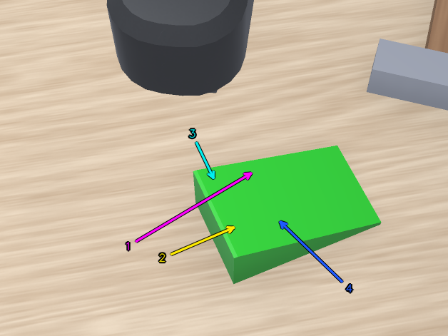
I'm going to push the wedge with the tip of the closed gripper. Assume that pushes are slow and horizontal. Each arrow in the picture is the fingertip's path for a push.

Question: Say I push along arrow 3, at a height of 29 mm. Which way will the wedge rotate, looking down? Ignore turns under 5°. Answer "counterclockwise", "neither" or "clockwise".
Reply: counterclockwise

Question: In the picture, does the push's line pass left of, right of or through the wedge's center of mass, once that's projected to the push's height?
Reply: Left of it

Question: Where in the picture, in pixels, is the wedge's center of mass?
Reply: (267, 211)

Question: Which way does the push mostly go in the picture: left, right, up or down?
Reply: down

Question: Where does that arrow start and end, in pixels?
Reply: From (196, 142) to (213, 178)
